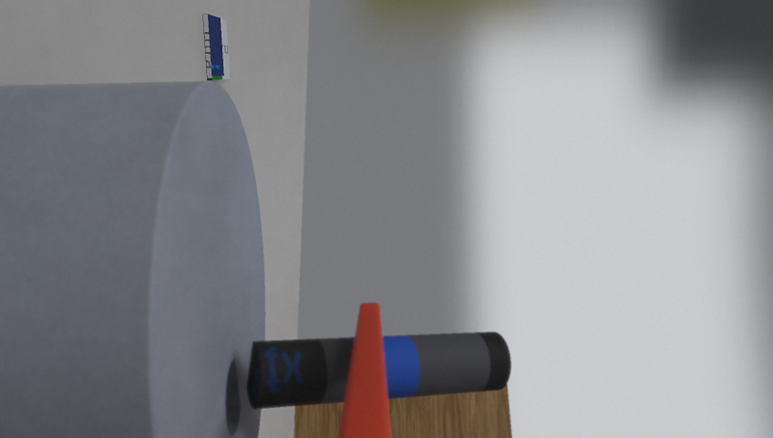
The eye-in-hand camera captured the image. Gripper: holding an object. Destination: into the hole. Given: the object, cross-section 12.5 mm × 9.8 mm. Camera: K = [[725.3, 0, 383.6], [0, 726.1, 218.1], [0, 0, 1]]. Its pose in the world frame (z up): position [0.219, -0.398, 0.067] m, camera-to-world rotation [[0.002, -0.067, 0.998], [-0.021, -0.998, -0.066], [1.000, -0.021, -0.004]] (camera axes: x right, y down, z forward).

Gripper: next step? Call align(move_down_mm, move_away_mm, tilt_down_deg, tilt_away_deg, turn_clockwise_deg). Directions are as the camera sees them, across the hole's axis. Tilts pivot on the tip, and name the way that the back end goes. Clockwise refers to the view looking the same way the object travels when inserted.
align(4.0, 1.0, 2, -24, 0)

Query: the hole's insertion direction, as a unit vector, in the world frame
[0.00, 0.00, -1.00]

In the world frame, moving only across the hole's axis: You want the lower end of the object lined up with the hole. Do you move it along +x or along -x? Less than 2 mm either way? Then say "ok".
ok

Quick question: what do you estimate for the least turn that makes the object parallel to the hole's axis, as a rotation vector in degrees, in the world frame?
[-4, -23, 0]

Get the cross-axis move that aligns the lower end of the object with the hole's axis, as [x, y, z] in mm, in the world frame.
[-0.2, -4.1, 0.0]

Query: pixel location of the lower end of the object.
[253, 374]

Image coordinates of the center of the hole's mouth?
[233, 397]

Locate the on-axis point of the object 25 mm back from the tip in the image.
[375, 367]

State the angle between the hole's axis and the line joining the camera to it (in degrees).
78

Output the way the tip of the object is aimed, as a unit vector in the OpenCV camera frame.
[-0.92, -0.03, -0.40]

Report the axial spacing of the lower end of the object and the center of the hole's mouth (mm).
4

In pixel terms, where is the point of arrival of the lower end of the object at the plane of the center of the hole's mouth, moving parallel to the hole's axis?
[233, 375]
